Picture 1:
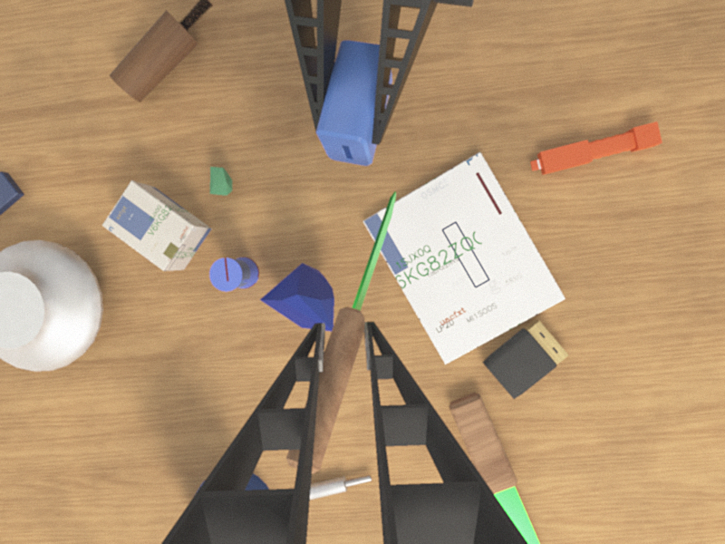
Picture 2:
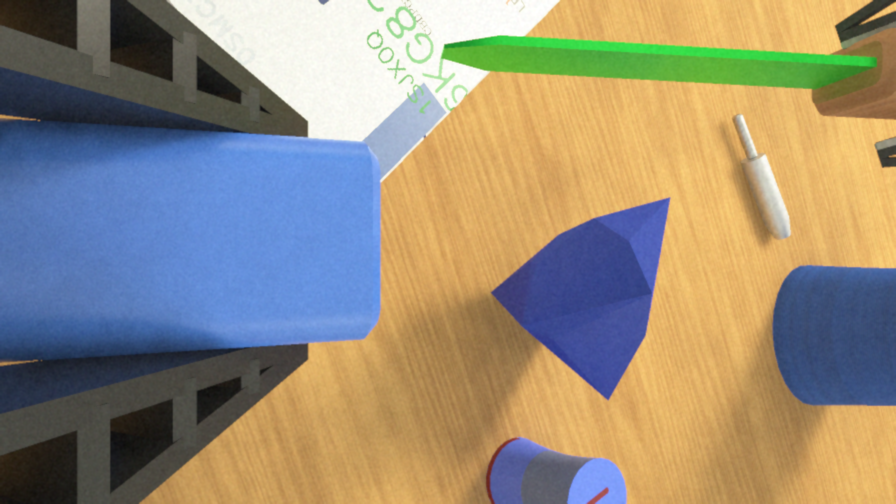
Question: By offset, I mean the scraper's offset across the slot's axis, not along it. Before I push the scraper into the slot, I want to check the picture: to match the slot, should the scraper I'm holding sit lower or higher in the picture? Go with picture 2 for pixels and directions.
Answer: lower

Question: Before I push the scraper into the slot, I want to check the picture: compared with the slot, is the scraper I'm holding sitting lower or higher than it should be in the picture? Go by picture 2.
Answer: higher

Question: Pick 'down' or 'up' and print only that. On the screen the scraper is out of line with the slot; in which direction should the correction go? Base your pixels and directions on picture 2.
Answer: down

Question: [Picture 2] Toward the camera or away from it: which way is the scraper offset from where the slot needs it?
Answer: Away

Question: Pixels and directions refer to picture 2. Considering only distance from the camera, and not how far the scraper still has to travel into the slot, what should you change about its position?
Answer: Move it closer to the camera

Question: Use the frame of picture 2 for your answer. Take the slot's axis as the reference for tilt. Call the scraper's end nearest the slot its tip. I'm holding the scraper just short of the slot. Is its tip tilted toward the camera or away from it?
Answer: Away from the camera.

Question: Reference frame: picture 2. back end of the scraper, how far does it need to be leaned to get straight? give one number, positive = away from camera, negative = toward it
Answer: +20°
